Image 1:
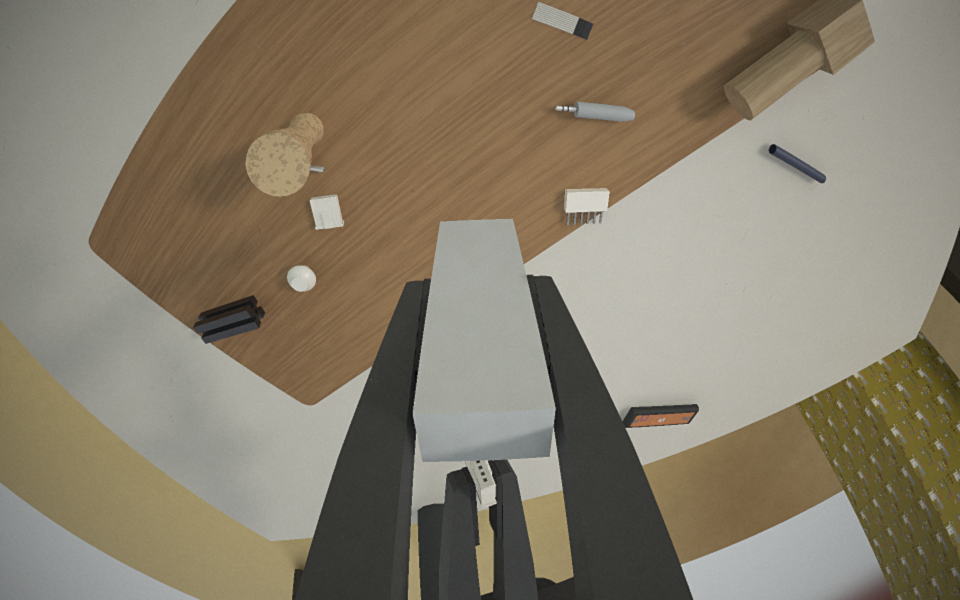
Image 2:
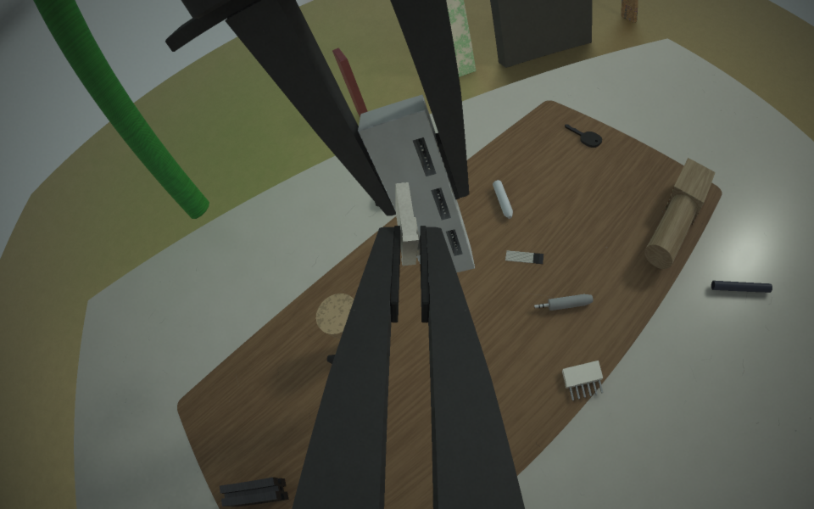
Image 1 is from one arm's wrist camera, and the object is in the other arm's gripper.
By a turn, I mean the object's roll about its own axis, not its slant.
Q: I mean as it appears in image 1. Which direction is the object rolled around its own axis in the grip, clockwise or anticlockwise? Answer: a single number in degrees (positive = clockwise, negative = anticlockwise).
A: -2
